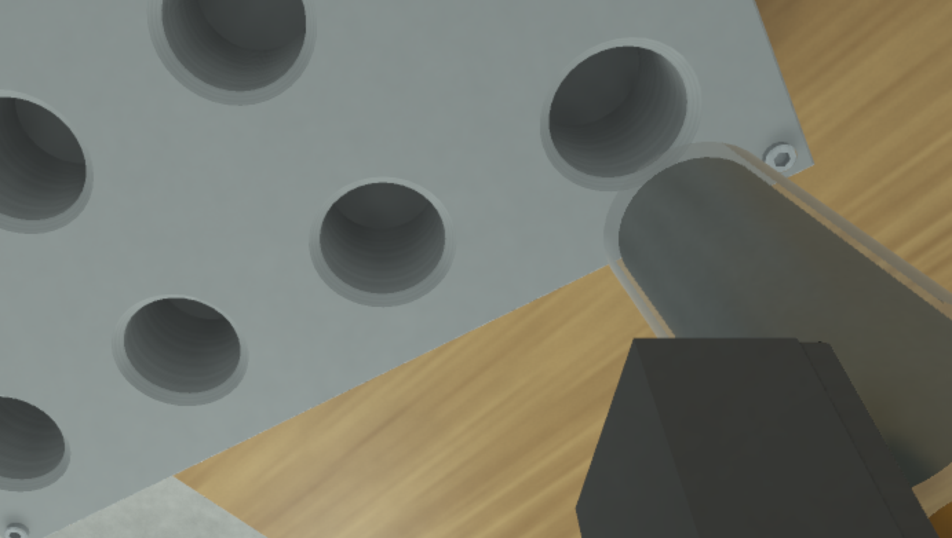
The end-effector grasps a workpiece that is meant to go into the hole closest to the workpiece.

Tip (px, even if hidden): (688, 223)
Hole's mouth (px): (620, 118)
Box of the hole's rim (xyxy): [551, 49, 691, 181]
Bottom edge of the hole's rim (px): (610, 181)
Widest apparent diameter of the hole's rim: 147 px
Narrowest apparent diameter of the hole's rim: 125 px
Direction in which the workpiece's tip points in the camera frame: [-0.03, -0.44, 0.90]
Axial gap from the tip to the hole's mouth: 45.6 mm
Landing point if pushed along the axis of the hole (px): (599, 110)
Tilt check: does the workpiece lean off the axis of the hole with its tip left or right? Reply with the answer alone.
Left
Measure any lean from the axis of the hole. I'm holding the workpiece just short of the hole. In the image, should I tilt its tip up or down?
Up
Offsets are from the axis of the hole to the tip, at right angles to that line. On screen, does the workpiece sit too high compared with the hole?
Yes
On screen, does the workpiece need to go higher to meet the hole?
No
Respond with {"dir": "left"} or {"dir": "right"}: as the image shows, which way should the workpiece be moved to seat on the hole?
{"dir": "right"}
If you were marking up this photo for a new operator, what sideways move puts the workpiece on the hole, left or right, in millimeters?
Right, 4.1 mm
